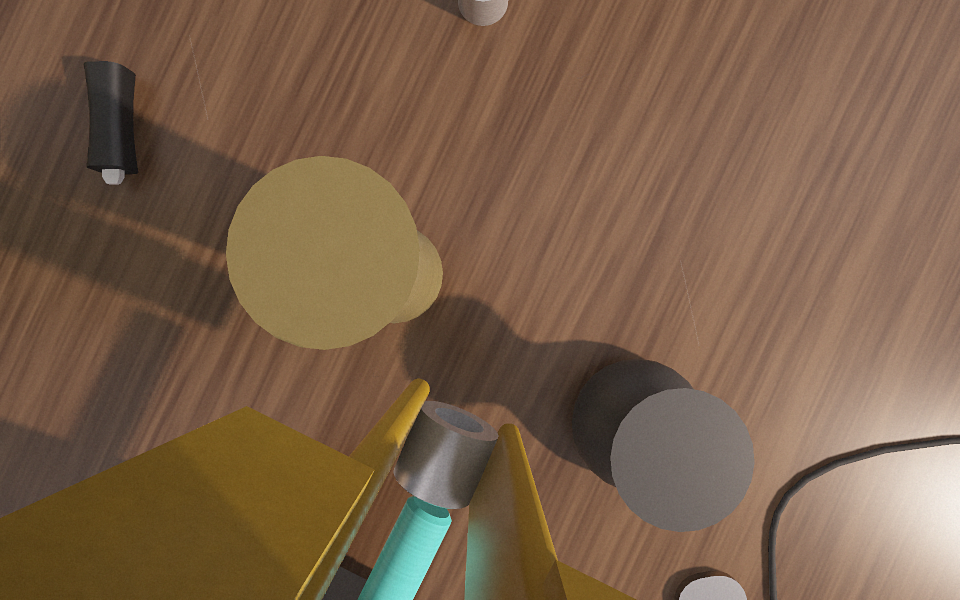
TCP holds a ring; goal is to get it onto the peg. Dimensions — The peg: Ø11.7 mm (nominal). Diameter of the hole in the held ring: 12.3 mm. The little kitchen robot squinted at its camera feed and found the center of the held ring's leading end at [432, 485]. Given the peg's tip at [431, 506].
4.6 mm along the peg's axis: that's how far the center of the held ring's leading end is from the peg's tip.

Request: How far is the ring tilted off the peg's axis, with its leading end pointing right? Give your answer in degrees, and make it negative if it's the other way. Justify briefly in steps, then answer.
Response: Leading end at [432, 485]
10 mm back along its center line: [448, 446]
If it were straight, that would be at [451, 447]
The difference has a component of 2.7 px left
At about 4.25 px/mm, that's 2.7 / 4.25 = 0.6 mm
Its back end leans asin(0.6 / 10) = 3° that way, so its leading end points right
So: 3

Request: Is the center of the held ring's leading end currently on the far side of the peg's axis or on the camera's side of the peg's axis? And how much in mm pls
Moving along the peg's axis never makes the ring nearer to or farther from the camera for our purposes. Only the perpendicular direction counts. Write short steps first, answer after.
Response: Leading end at [432, 485], peg at [431, 506]
Gap along the axis ≈ 4.6 mm
Pushed straight on, it lands at [423, 502]
Its miss has a component of 0.6 px towards the camera
Scale that way ≈ 1.68 px/mm
Offset = 0.6 / 1.68 = 0.4 mm
So: Camera's side, 0.4 mm

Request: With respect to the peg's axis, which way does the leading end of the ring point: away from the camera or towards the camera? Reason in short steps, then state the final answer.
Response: Leading end at [432, 485]
10 mm back along its center line: [448, 446]
If it were straight, that would be at [451, 447]
The difference has a component of 0.7 px towards the camera
At about 1.19 px/mm, that's 0.7 / 1.19 = 0.6 mm
Its back end leans asin(0.6 / 10) = 3° that way, so its leading end points away from the camera
So: Away

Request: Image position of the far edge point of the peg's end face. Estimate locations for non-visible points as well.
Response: [434, 499]

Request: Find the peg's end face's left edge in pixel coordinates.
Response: [414, 496]

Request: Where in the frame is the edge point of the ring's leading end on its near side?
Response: [423, 502]

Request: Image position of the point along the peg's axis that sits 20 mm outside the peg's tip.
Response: [469, 430]

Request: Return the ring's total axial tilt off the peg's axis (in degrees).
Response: 5 deg
